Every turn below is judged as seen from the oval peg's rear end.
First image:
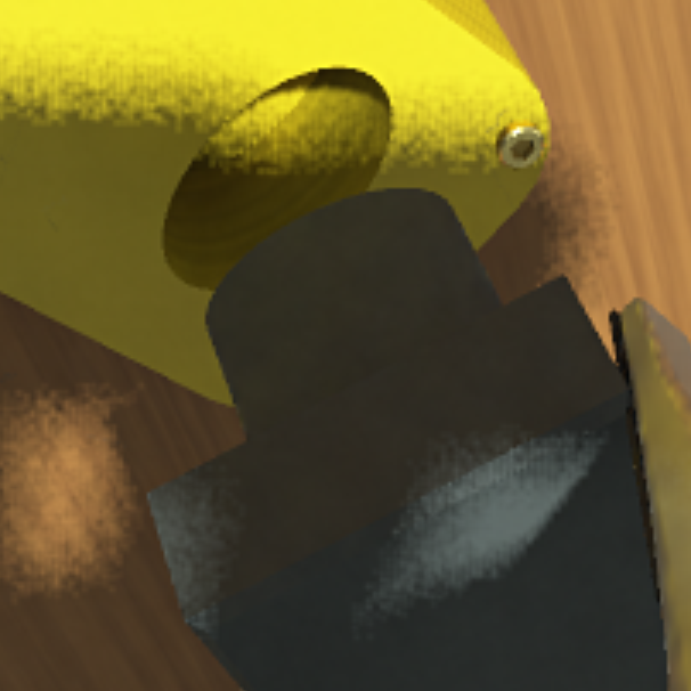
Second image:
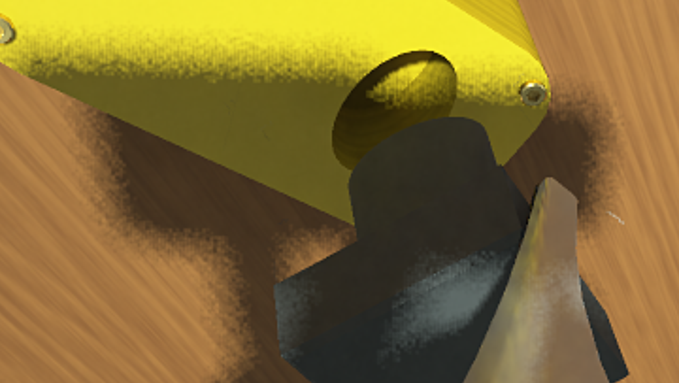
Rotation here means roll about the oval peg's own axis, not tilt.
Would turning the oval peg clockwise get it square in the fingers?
no
